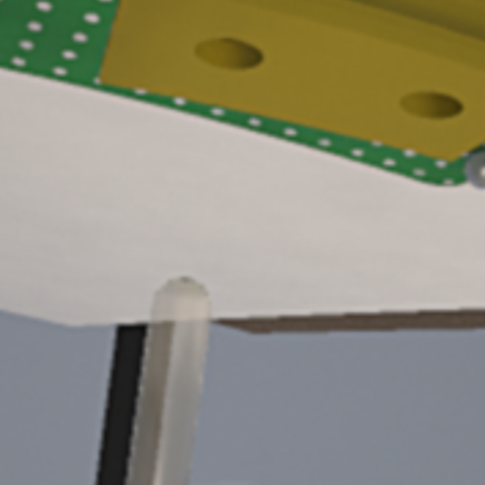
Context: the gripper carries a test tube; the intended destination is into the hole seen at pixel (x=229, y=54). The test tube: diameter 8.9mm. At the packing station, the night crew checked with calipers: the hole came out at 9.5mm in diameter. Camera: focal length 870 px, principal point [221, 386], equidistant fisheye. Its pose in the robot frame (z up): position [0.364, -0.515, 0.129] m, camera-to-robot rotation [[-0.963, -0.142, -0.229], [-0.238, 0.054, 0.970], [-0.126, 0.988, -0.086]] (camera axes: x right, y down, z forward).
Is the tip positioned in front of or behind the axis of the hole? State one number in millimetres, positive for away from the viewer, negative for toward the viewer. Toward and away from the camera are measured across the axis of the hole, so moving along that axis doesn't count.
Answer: 19

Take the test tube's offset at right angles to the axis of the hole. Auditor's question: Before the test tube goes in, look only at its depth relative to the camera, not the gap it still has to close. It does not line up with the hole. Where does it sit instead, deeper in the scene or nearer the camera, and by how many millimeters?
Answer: Deeper in the scene, 19 mm

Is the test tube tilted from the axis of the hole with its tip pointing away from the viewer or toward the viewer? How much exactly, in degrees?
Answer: 2.6° away

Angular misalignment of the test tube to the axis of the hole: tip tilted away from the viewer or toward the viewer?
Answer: away

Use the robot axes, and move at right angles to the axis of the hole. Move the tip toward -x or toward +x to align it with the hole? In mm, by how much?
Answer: 2 mm +x

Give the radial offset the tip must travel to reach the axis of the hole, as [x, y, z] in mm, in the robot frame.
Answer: [1.8, -19.1, 0.0]

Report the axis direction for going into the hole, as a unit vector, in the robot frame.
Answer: [0.00, 0.00, -1.00]

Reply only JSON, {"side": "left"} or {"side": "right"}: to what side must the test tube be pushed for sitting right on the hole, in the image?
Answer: {"side": "right"}

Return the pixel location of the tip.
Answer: [185, 278]

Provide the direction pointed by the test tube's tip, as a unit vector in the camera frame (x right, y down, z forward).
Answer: [0.13, -0.98, 0.13]

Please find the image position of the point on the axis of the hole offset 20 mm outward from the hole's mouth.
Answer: [210, 189]

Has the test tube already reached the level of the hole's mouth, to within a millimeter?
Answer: no

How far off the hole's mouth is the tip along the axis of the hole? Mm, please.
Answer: 28 mm

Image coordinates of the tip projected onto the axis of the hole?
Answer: [202, 250]

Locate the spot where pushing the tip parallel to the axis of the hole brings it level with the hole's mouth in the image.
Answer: [210, 106]
